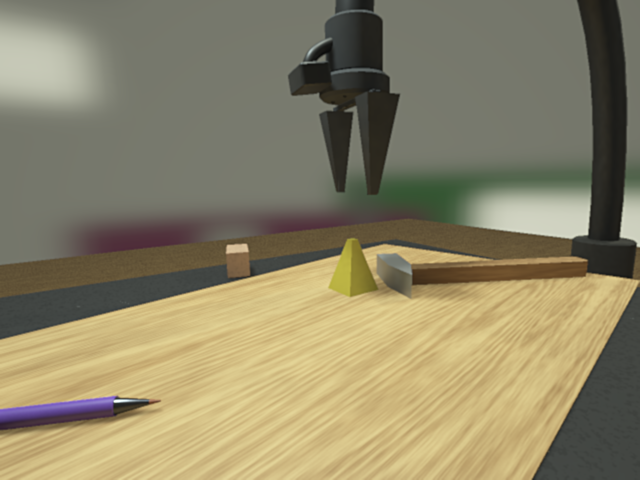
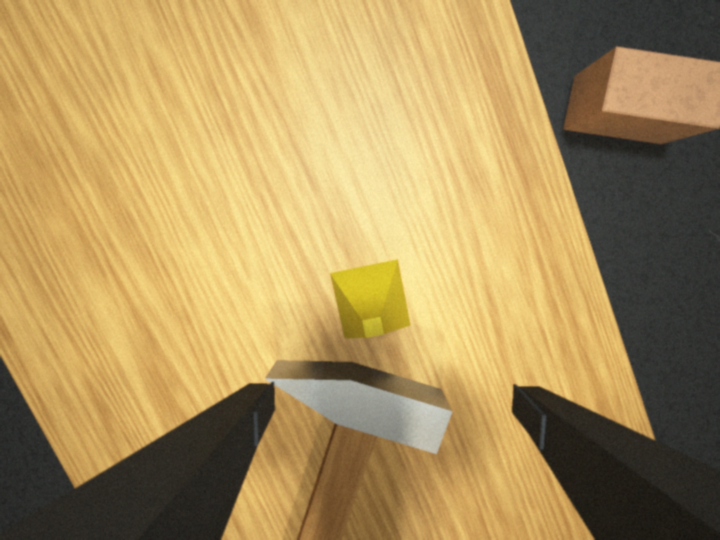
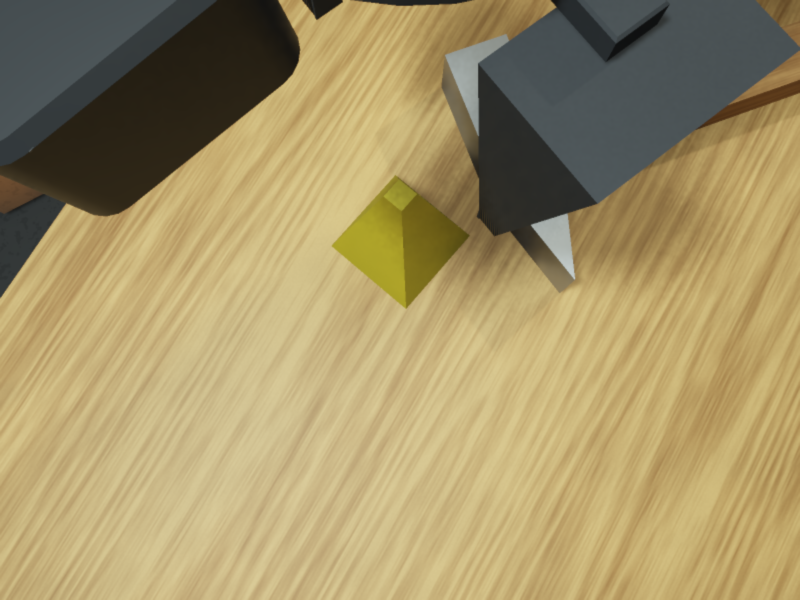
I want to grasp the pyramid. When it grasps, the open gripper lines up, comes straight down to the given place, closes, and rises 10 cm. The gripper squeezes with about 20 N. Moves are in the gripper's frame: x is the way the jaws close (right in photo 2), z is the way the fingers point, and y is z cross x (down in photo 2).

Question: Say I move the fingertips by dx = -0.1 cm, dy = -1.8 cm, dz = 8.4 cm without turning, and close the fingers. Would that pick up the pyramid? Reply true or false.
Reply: true
